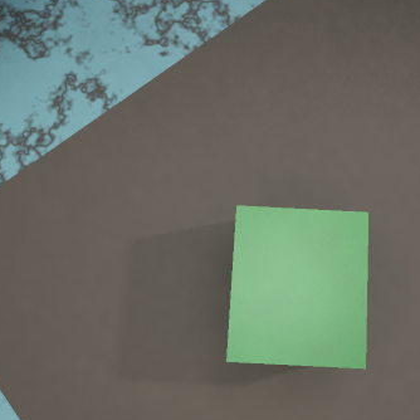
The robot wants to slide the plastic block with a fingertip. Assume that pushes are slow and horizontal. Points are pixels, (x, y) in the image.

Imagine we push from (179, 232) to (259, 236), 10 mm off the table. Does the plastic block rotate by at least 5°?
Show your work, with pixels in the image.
In the image, it goes mostly right.
The center of mass is at (296, 285).
The push's line passes above the center of mass.
Pushing right, above the center of mass, turns it clockwise.
Answer: Yes
